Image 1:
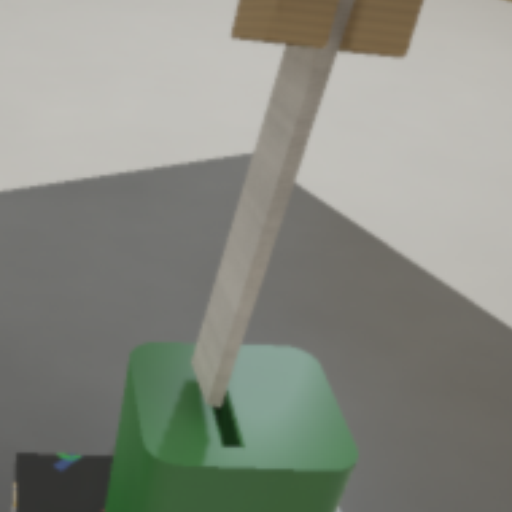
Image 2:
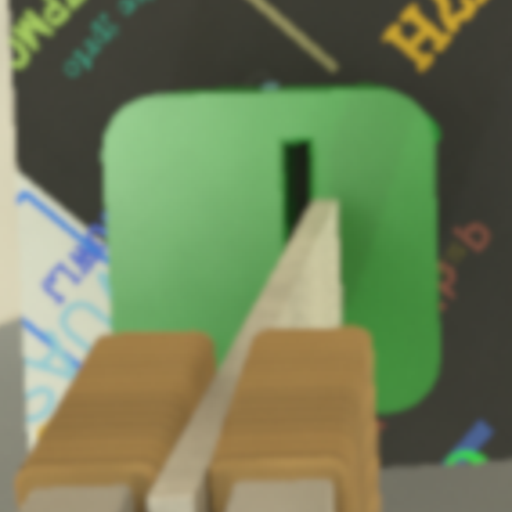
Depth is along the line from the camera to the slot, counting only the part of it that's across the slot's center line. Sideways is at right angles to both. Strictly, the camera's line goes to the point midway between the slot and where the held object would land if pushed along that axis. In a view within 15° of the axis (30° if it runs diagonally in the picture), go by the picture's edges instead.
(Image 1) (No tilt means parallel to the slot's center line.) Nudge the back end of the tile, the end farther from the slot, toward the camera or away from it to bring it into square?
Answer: Toward the camera
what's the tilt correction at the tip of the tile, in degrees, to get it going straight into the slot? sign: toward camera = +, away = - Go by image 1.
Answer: -8°
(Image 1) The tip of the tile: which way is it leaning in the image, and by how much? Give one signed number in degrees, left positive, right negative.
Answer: 4°
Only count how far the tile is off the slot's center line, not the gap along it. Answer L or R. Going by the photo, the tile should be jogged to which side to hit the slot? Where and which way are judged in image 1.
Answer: R
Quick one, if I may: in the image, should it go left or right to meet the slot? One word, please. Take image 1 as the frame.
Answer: right
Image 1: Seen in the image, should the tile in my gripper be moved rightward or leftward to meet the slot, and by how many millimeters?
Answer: Rightward, 6 mm
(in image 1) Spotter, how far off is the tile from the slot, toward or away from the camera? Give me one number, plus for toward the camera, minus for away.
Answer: -6 mm
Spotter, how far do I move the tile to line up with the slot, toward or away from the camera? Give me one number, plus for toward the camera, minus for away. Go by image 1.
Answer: +6 mm
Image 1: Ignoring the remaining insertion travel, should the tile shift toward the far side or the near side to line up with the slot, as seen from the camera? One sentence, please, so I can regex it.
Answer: It should shift toward the near side.
